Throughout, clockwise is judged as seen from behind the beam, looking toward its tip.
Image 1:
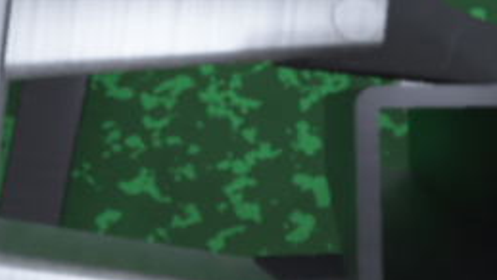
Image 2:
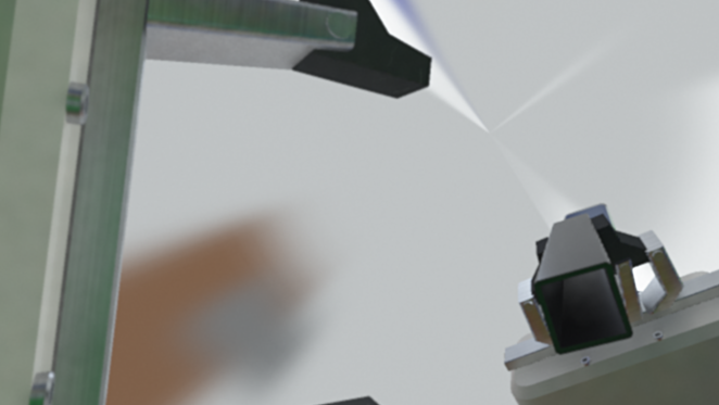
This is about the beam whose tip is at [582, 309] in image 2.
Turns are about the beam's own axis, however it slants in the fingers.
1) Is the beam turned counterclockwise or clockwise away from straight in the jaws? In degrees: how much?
Counterclockwise, 6 degrees
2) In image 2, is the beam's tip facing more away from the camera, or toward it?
Toward
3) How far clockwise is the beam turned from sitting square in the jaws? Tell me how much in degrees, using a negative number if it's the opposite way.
-6
